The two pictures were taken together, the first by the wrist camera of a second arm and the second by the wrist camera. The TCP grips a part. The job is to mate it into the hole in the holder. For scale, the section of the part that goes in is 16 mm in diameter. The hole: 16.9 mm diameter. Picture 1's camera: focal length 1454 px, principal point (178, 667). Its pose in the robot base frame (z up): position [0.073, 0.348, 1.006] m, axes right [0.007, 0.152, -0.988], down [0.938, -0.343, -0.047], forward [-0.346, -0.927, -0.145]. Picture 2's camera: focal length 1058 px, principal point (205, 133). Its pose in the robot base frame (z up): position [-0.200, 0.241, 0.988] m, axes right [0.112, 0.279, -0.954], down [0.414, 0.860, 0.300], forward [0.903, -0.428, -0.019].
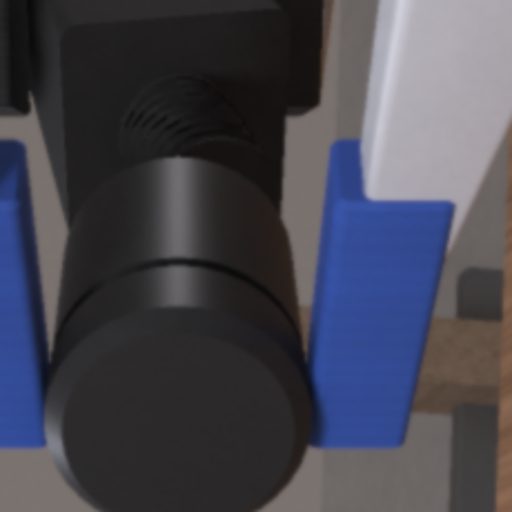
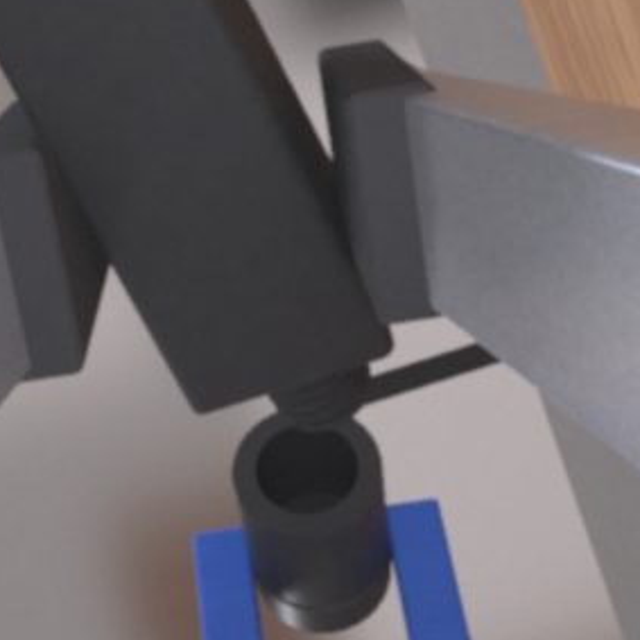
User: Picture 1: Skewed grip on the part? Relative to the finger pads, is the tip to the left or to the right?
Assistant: Right
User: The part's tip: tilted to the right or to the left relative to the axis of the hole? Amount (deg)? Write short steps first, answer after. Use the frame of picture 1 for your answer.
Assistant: Tip at (217, 204)
50 mm back along its center line: (129, 50)
If it were straight, that would be at (210, 48)
The difference has a component of 80.8 px to the left
At about 7.08 px/mm, that's 80.8 / 7.08 = 11.4 mm
Its rear end leans asin(11.4 / 50) = 13° that way, so its tip points to the right
So: Right, 13 deg
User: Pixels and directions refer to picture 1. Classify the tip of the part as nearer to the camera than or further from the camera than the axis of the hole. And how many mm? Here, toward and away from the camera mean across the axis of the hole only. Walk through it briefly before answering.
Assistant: Picture 1: tip at (217, 204), hole at (178, 268)
Picture 2: tip at (323, 389), hole at (306, 467)
Let g be the gap along the axis, d the offset away from picture 1's camera, and s the offset to the right in picture 1
s ≈ 4.5 mm
In picture 1 it looks 7.2 mm out along the axis: 0.46 g - 0.89 d + 0.03 s = 7.2
In picture 2 it looks 10.8 mm out along the axis: 0.56 g + 0.83 d - 0.02 s = 10.8
Solving: g = 17.7 mm, d = 1.2 mm
So: Further, 1.2 mm
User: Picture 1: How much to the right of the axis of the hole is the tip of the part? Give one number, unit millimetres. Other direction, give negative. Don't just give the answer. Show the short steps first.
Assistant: Tip at (217, 204), hole at (178, 268)
Gap along the axis ≈ 17.7 mm
Pushed straight in, it lands at (220, 277)
Its miss has a component of 42.0 px to the right
Scale that way ≈ 9.33 px/mm
Offset = 42.0 / 9.33 = 4.5 mm
So: 4.5
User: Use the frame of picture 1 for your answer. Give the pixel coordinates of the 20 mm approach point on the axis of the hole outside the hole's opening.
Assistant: (178, 187)
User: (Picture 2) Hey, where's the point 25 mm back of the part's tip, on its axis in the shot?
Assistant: (268, 285)
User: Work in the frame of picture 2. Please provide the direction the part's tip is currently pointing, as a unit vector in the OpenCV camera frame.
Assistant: [0.37, 0.72, 0.59]
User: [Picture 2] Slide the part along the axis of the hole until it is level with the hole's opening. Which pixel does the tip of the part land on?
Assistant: (333, 457)
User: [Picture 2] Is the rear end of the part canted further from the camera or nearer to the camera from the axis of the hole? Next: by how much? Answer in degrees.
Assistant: Nearer, 1 deg
